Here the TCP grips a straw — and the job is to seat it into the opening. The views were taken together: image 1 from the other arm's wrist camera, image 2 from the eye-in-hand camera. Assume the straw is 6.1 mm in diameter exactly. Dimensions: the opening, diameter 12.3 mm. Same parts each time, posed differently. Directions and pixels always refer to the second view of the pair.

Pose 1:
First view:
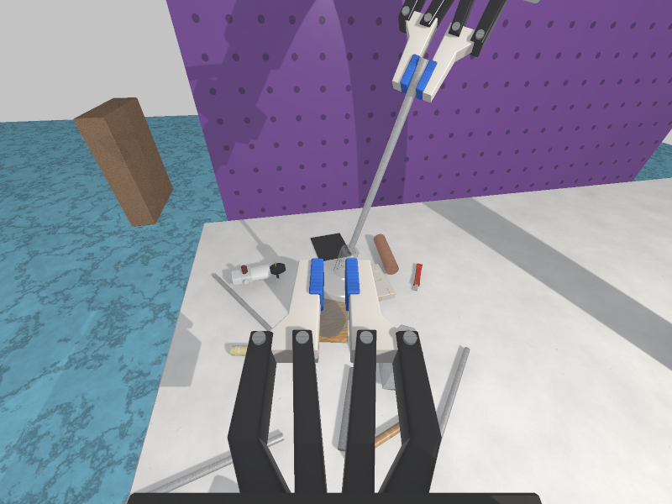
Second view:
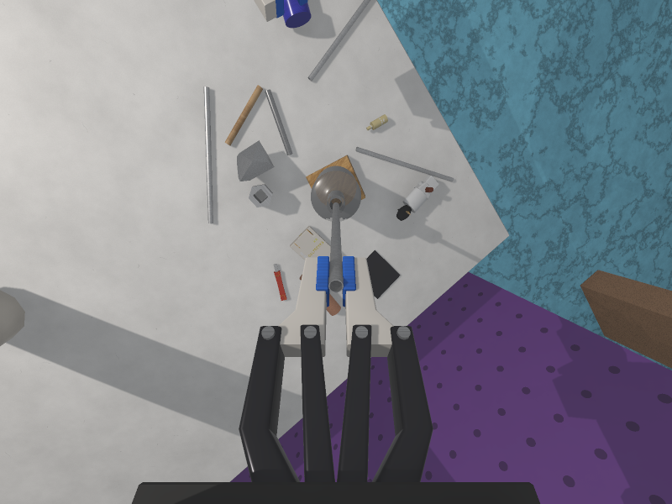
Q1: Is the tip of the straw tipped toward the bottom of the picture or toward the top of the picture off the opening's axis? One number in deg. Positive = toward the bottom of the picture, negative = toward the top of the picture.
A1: 0

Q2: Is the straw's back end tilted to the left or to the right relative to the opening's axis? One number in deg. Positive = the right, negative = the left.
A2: 0

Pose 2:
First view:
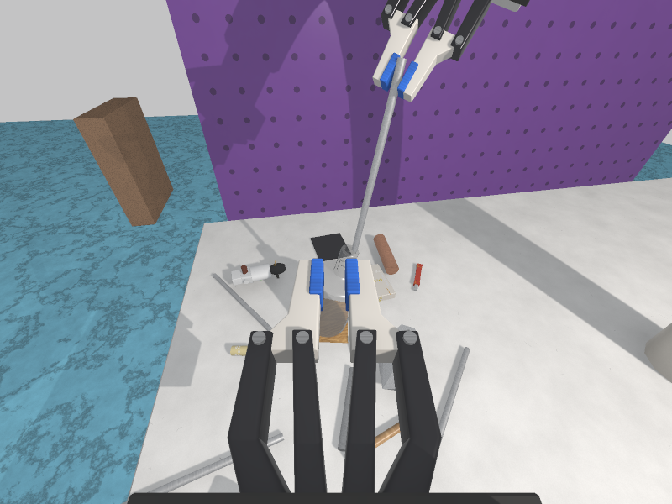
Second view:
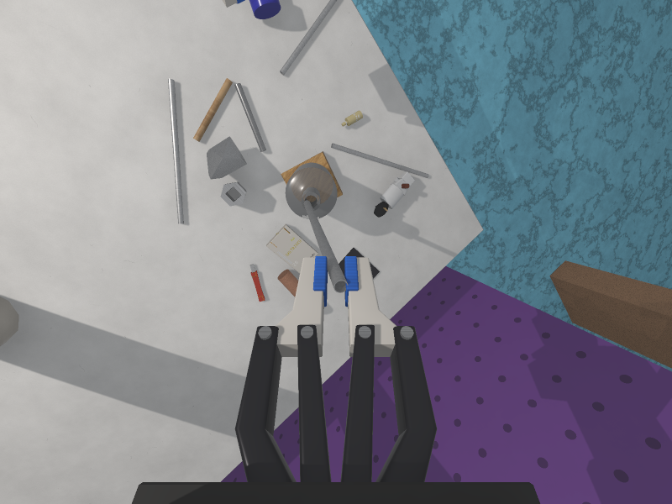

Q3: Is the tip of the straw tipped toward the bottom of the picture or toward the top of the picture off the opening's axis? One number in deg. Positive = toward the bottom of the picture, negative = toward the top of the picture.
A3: -1

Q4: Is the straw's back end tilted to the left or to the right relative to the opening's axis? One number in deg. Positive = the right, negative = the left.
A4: 7
